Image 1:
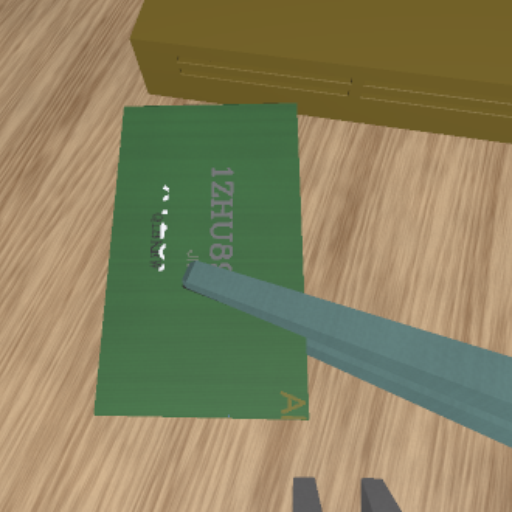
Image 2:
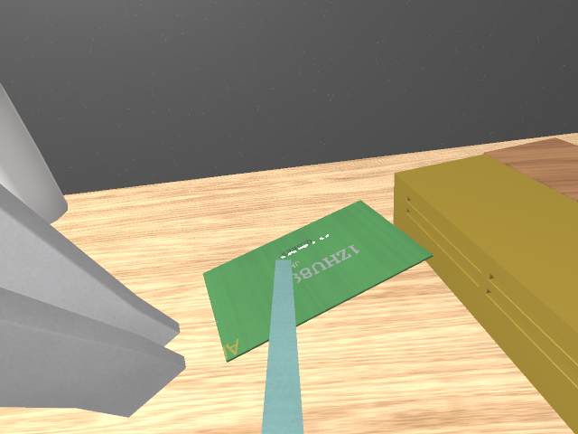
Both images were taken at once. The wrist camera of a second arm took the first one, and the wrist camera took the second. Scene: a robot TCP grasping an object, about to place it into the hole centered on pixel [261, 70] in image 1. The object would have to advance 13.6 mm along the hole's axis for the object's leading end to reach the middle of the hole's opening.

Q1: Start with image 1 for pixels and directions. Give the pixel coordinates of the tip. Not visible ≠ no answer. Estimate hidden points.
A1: (209, 104)
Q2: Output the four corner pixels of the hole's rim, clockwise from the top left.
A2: (176, 57), (351, 79), (350, 83), (177, 62)
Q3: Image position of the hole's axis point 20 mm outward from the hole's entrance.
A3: (250, 123)
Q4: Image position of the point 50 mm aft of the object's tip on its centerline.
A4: (204, 269)
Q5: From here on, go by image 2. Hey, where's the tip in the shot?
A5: (392, 224)
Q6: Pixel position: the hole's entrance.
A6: (438, 228)
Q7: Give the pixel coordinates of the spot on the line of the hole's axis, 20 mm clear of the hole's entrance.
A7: (392, 238)
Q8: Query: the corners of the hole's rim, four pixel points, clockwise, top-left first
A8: (407, 196), (481, 266), (480, 272), (406, 201)
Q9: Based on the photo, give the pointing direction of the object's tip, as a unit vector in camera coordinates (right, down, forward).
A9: [0.90, -0.41, 0.17]
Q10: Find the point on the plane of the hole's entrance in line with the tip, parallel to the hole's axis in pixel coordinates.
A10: (420, 217)
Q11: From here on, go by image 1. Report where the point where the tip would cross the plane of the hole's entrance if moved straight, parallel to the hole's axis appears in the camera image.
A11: (218, 70)
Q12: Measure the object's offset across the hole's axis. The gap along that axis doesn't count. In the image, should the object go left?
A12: No
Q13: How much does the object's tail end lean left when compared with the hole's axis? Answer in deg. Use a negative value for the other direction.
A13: -11
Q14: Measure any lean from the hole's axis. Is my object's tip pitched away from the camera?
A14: No.
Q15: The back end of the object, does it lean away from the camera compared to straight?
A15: Yes
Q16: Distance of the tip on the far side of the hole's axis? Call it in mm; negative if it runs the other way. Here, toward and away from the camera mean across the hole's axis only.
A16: 5.4
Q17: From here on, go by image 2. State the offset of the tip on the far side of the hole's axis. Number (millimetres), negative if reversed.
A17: 13.2
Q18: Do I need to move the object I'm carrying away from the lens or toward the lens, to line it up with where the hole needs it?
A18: I need to move it toward the lens.
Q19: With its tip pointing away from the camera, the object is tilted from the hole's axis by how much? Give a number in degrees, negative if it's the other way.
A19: 3
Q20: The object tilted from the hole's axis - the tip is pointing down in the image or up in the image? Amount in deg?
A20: Up, 13 deg
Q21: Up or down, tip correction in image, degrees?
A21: Down 13°
